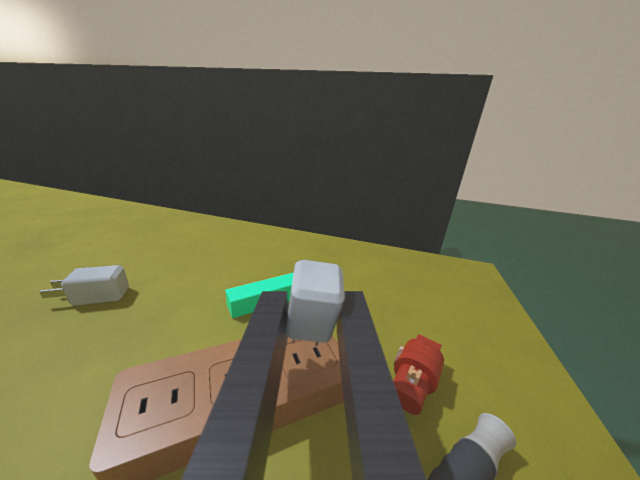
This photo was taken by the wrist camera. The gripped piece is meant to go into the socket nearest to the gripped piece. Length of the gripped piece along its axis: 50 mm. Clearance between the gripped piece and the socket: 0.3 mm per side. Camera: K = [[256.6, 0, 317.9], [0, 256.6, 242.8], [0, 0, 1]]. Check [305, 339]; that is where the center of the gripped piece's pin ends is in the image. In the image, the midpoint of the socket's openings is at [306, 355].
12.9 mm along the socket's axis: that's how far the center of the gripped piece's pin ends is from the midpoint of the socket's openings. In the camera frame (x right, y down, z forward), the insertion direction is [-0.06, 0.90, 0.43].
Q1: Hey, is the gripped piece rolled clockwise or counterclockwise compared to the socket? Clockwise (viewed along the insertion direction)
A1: Clockwise
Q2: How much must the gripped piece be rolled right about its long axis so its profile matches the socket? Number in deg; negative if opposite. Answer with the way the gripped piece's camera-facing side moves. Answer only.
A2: 24
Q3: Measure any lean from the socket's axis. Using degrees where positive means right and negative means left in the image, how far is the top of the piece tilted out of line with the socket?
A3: 6°
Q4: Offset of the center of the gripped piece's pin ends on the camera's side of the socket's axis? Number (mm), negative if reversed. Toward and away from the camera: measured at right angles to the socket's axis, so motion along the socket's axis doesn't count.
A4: 0.9
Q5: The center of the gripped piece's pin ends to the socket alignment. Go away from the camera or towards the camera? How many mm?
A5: Away, 0.9 mm
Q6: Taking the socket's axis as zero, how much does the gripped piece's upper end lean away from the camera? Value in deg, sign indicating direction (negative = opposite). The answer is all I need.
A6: -12
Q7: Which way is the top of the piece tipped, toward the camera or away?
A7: toward
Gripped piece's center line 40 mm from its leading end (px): [316, 291]
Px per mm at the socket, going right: 1.7
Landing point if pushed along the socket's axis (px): [304, 356]
